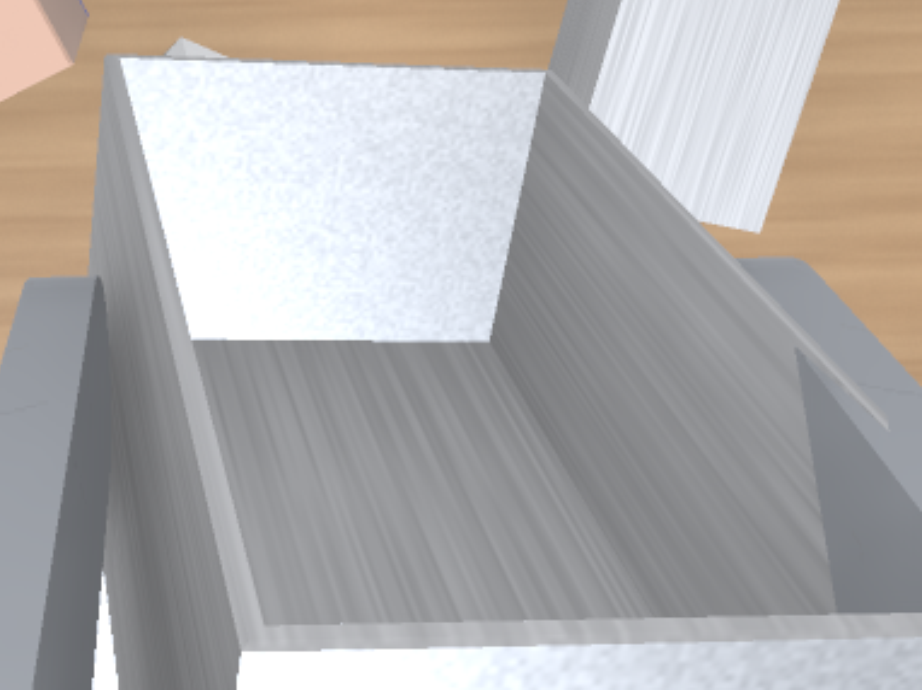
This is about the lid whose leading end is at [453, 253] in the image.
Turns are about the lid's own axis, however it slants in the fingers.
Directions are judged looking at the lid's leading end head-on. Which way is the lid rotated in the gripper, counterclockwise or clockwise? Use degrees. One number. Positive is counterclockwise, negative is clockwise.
8
